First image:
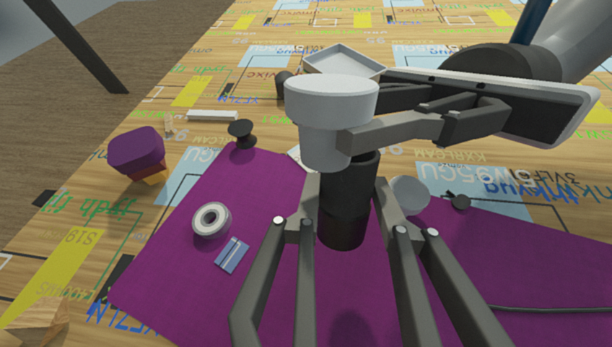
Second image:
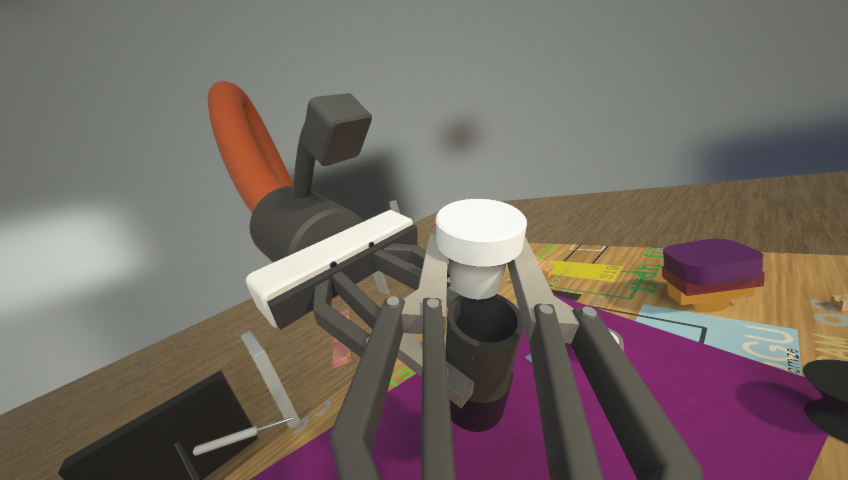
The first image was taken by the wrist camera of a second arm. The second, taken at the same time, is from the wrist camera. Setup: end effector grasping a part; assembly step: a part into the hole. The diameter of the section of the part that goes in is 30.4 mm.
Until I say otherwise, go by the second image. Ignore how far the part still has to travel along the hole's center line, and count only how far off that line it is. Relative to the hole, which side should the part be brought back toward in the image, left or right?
Right
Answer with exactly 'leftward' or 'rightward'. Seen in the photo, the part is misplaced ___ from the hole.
leftward
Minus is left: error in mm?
-6.9 mm
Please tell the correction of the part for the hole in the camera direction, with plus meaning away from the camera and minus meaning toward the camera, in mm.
-21.7 mm
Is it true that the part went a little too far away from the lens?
Yes
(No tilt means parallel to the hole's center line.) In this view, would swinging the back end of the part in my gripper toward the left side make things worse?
Yes
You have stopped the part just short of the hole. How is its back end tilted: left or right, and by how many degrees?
Left, 2°
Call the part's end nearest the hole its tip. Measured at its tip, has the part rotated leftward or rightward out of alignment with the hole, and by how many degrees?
Rightward, 2°
